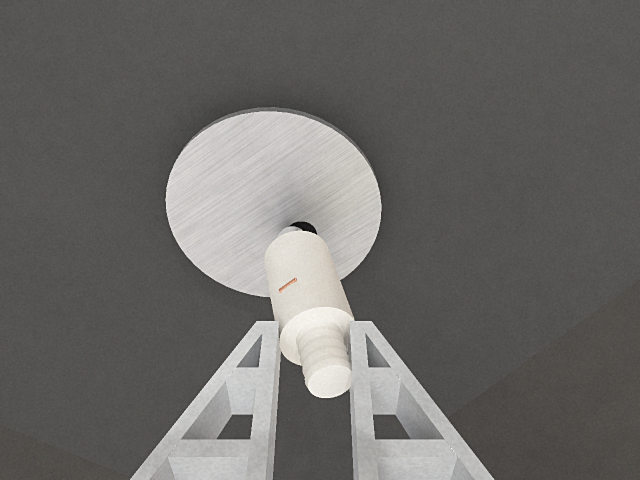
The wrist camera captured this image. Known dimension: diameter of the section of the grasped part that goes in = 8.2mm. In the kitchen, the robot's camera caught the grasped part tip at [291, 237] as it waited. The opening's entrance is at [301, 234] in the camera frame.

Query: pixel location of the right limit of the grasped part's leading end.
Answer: [304, 237]
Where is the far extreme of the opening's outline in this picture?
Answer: [300, 247]
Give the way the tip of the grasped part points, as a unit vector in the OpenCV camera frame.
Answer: [-0.19, -0.54, 0.82]
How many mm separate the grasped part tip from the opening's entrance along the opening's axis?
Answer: 2.3 mm
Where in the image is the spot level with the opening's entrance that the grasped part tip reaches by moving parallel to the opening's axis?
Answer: [291, 233]
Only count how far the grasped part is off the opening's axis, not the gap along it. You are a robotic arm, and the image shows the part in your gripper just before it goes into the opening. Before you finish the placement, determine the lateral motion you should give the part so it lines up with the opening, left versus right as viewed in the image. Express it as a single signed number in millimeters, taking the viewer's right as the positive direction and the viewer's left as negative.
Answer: +2.9 mm
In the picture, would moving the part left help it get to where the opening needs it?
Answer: No
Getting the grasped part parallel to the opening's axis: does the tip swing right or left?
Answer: Right
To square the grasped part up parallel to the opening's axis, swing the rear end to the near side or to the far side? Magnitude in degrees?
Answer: Far side, 1°
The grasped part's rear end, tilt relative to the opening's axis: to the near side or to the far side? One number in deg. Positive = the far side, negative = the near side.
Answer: -1
